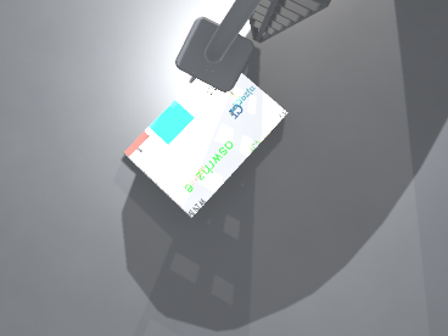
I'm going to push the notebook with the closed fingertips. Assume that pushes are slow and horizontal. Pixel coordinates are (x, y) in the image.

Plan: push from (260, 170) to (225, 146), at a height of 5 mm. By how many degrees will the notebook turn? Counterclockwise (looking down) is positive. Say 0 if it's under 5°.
0
